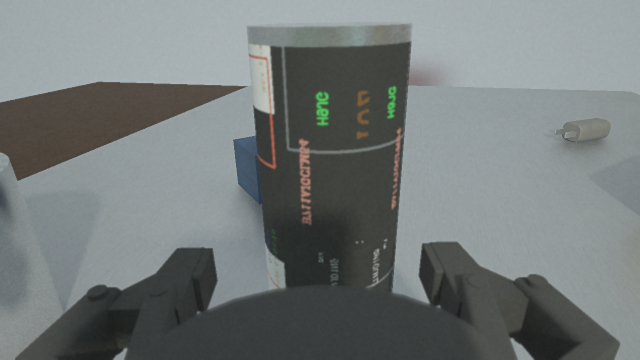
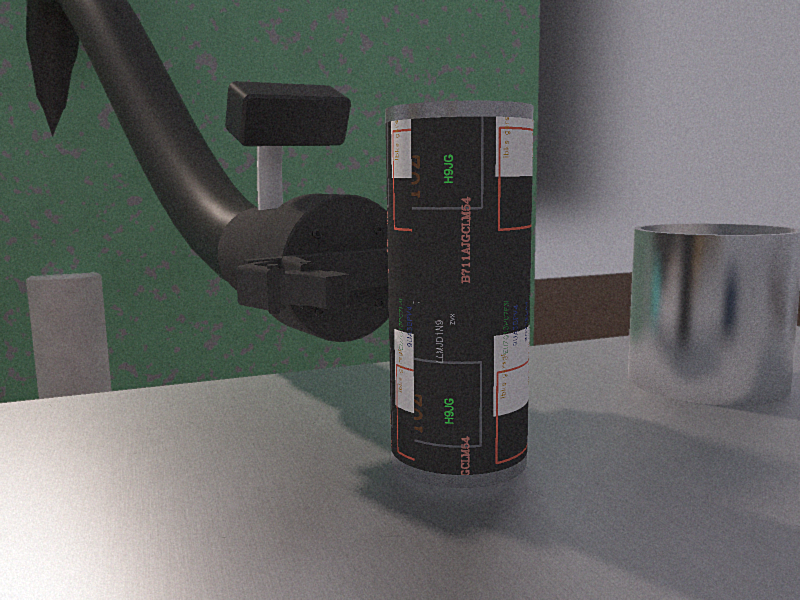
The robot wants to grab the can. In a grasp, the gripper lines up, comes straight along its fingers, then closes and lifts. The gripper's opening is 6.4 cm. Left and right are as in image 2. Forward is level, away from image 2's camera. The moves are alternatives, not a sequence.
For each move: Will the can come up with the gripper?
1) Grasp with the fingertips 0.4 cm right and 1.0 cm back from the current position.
No.
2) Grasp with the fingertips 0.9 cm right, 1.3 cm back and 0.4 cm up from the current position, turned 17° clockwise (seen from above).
No.
